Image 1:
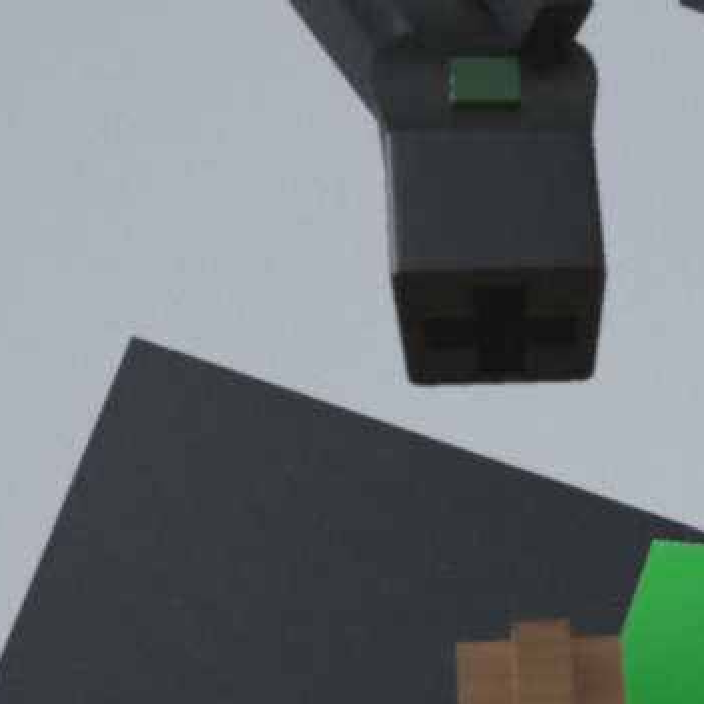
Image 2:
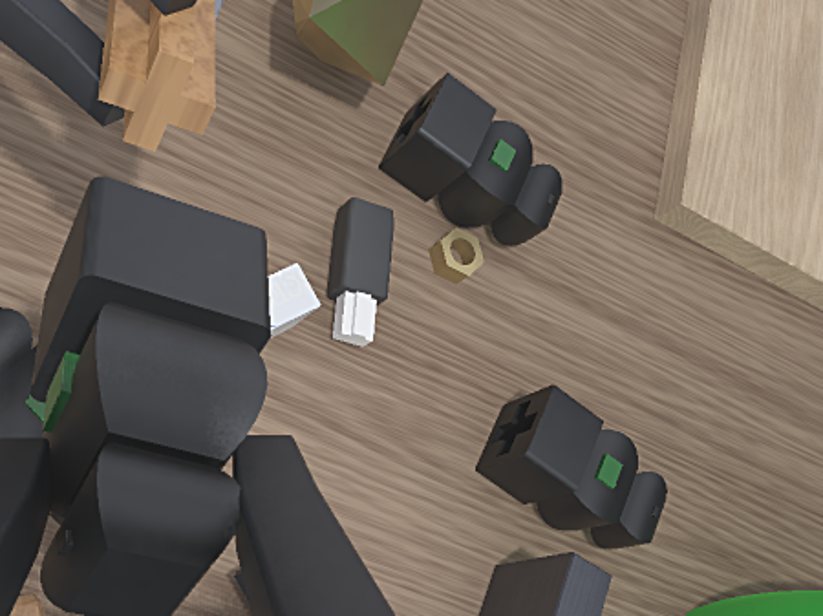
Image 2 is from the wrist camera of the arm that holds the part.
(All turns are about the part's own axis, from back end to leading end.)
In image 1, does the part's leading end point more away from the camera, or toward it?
Toward

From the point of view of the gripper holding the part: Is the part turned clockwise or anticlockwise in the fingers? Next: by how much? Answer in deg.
23° clockwise
